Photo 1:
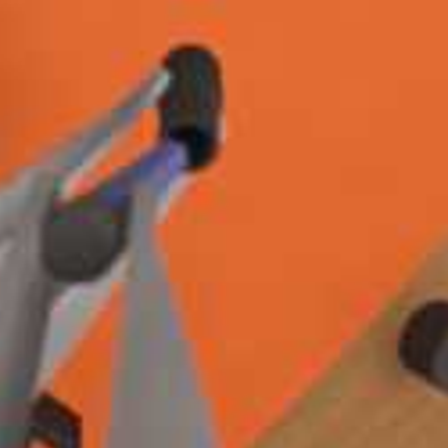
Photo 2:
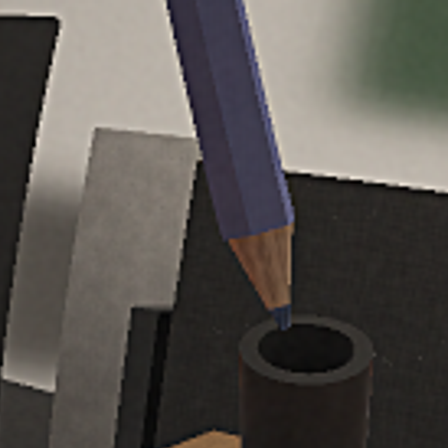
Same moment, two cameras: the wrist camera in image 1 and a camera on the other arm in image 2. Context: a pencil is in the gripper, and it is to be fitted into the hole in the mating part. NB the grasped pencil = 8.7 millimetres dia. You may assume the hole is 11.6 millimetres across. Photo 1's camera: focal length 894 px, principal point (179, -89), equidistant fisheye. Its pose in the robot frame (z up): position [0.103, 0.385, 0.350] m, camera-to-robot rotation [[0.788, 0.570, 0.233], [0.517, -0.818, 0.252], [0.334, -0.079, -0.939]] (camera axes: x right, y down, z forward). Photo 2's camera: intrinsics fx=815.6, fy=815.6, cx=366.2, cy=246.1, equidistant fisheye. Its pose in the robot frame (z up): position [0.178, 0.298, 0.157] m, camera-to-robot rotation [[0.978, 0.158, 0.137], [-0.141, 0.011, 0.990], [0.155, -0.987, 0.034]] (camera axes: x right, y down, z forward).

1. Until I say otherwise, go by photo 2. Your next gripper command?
Tilt the pencil's tail end 15.6° to the right and 15.6° toward the viewer, pivoting on its leading end. Move the pencil 0.26 cm to the right and 0.25 cm away from the viewer. Then guide it straight in.
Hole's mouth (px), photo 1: (188, 145)
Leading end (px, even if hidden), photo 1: (173, 153)
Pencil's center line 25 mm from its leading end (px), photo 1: (163, 162)
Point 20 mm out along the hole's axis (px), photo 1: (187, 184)
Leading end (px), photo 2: (284, 329)
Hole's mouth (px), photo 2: (306, 347)
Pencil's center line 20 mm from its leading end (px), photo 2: (241, 155)
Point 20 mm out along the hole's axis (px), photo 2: (312, 186)
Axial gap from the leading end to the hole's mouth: 0.37 cm
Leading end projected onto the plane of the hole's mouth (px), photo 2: (284, 357)
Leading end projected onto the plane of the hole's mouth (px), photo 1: (173, 146)
